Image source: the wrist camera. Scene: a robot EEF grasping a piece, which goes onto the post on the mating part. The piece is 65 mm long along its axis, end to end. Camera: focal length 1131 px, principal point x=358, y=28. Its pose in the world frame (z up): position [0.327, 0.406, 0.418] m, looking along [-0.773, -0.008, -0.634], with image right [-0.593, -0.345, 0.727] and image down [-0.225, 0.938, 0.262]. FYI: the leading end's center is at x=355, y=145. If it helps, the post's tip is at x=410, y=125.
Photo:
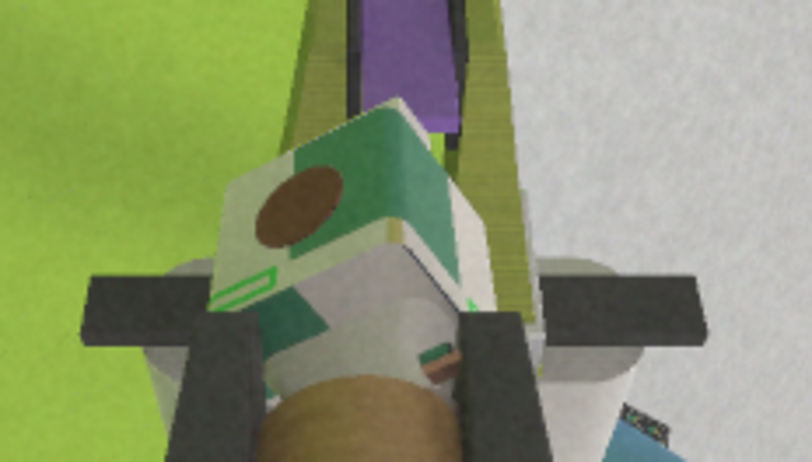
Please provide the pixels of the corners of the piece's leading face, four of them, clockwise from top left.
x=280, y=153, x=399, y=94, x=430, y=137, x=314, y=193

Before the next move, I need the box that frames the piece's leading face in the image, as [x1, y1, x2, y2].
[280, 94, 430, 193]

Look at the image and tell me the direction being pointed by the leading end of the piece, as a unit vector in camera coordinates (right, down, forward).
[-0.01, -0.54, 0.84]

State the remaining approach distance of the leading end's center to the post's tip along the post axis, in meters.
0.0020 m

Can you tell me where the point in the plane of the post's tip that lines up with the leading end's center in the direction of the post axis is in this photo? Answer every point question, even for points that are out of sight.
x=355, y=134

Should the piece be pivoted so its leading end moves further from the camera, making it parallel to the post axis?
no

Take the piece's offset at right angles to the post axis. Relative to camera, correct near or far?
Near

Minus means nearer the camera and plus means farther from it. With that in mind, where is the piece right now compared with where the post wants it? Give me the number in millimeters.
+1.6 mm

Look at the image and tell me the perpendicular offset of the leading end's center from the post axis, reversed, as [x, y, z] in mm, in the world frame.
[-3.3, -3.9, 5.9]

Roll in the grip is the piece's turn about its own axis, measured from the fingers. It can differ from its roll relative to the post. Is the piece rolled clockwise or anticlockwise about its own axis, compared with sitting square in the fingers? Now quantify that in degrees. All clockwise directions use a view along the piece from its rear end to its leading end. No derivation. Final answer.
anticlockwise, 32°

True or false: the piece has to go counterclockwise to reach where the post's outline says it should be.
False.

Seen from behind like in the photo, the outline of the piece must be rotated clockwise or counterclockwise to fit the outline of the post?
clockwise

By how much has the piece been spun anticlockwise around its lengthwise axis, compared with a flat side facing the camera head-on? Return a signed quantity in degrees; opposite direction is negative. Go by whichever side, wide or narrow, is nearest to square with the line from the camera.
31

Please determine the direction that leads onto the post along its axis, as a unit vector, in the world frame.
[-0.46, -0.59, -0.66]
